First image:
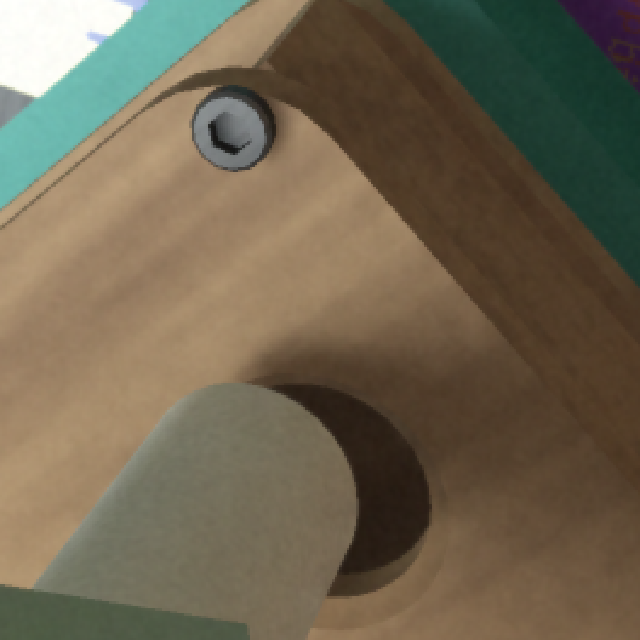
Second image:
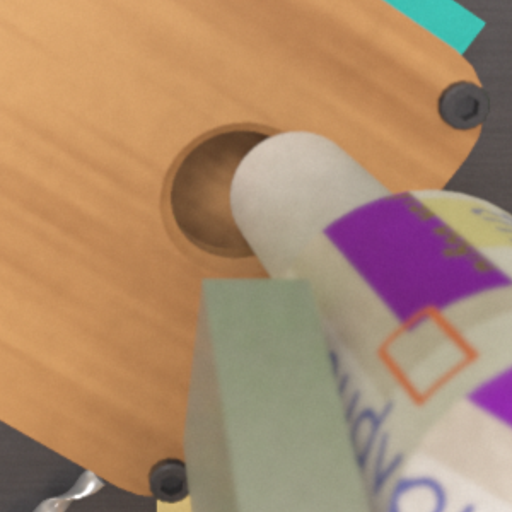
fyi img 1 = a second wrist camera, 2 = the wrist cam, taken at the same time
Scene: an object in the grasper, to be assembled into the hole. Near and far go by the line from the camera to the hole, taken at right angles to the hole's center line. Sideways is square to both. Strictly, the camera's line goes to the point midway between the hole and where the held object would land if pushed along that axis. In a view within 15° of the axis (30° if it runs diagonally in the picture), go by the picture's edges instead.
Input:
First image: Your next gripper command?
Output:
Tilt the object's rear end 3 degrees right, pivoting on its tip. Shift the object 4.7 mm right and 4.5 mm farther from the camera. Then guide it straight in.
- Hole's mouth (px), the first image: (310, 503)
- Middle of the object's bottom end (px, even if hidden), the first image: (254, 480)
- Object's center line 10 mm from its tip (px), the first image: (214, 546)
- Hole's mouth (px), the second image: (241, 200)
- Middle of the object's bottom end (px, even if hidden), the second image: (291, 191)
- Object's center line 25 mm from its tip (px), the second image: (352, 261)
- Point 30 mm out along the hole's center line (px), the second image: (291, 297)
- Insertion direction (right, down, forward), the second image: [-0.02, -0.26, 0.96]
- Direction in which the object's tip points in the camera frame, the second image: [-0.05, -0.21, 0.98]
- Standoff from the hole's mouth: 7.6 mm
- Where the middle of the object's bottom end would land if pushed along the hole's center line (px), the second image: (279, 171)
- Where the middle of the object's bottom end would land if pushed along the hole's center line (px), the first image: (277, 431)

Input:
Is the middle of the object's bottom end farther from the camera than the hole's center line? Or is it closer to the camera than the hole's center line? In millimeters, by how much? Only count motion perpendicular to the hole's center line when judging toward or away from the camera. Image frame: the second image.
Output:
1.0 mm closer

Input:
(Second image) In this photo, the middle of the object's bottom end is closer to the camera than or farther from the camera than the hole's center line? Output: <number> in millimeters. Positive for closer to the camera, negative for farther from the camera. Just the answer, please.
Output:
1.0
